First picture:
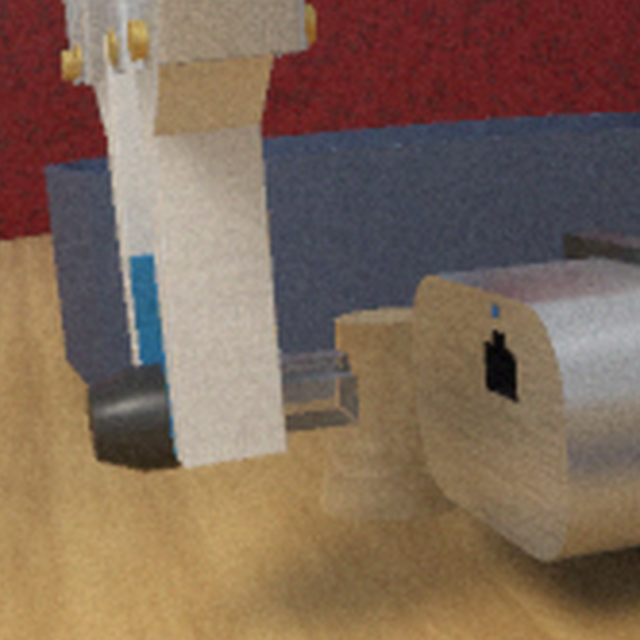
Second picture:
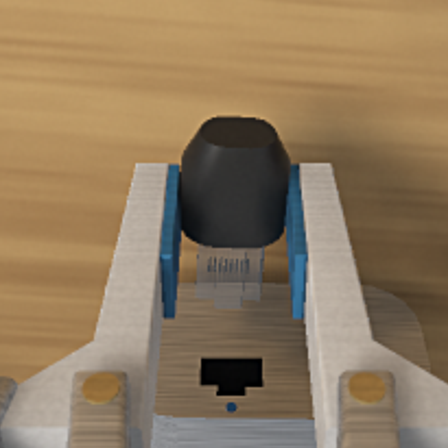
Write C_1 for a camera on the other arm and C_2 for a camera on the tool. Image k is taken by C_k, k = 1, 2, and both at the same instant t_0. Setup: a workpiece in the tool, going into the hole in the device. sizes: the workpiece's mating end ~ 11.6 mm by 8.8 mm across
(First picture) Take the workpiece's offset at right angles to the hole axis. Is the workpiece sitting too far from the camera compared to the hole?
No

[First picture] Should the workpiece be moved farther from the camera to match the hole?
Yes

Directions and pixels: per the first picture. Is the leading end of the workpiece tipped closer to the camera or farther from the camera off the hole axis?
Closer

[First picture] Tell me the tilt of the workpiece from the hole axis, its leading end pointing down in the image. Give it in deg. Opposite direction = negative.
+1
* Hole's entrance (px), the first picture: (500, 371)
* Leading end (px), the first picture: (347, 391)
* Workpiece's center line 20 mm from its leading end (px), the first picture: (202, 410)
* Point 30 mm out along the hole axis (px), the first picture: (293, 400)
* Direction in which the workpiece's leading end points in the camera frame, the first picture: [0.94, -0.16, 0.30]
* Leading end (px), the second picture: (227, 287)
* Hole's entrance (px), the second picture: (231, 371)
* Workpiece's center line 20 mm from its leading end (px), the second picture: (233, 202)
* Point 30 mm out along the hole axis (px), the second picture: (233, 255)
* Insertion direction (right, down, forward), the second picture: [-0.02, 0.86, 0.51]
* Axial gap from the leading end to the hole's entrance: 23 mm
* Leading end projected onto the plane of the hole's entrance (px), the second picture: (226, 372)
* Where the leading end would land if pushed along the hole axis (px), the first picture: (502, 370)
